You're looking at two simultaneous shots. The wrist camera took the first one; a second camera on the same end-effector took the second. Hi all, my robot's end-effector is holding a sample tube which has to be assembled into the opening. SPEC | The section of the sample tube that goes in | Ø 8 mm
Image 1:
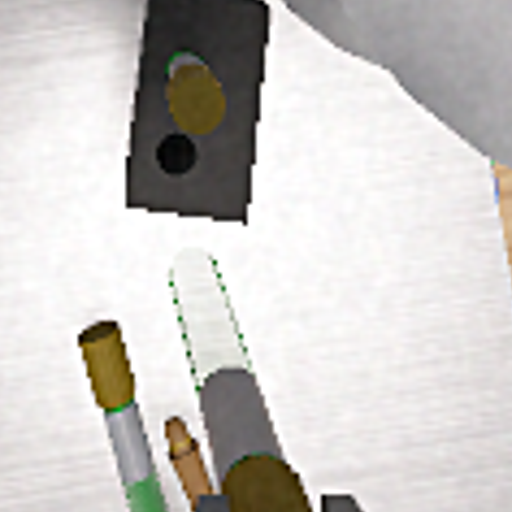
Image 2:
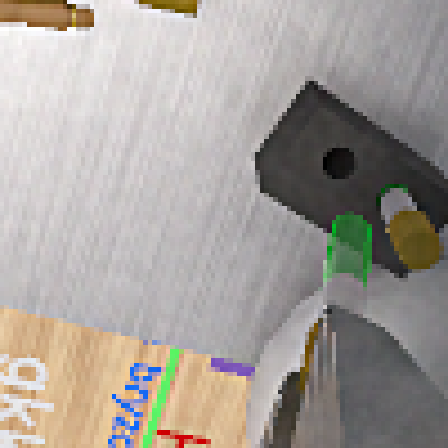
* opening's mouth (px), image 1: [176, 154]
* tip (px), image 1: [192, 269]
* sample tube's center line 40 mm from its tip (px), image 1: [247, 456]
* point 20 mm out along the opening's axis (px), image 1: [181, 182]
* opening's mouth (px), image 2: [339, 163]
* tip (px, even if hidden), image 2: [351, 230]
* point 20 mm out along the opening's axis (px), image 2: [350, 189]
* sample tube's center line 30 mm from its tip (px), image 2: [343, 295]
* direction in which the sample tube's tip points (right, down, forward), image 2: [-0.04, -0.43, 0.90]
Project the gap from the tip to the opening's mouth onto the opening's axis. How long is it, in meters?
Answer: Can't tell exactly at this size: probably 0.0450 to 0.0680 m. A closer look would help.
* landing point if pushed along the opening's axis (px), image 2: [322, 155]
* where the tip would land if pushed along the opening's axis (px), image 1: [176, 177]
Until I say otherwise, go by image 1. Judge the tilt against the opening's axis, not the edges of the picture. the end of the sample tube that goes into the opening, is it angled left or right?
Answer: left
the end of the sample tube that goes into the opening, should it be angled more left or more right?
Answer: right
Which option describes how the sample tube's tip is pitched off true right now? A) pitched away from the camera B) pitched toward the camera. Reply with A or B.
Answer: B
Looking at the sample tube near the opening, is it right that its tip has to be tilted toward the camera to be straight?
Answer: No
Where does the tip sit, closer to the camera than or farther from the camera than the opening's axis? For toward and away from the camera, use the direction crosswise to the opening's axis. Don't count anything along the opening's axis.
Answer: farther
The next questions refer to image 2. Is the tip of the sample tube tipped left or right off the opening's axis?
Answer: right
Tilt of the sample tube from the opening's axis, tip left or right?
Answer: right
